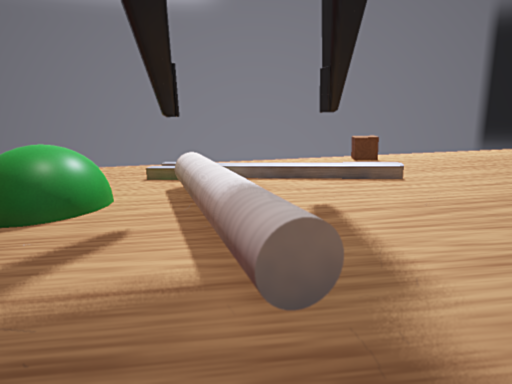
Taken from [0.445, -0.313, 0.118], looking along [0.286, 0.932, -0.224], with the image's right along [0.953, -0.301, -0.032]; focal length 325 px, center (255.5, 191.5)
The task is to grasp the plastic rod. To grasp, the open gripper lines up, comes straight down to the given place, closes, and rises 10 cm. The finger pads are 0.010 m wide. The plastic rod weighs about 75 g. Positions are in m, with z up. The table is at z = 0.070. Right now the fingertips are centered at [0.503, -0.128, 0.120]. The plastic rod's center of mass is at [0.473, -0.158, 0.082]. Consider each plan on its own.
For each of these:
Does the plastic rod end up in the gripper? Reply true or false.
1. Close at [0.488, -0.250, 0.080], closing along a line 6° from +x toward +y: false
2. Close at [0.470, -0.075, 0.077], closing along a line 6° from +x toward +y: true
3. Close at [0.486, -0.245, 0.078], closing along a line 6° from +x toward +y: true
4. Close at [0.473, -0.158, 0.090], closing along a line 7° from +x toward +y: false
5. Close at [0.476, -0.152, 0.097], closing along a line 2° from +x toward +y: false
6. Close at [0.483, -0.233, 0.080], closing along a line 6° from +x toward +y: true
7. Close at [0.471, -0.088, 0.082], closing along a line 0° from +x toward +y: true
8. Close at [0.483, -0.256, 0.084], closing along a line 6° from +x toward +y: false
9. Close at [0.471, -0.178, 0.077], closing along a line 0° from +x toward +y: true
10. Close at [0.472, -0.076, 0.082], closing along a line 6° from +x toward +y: true
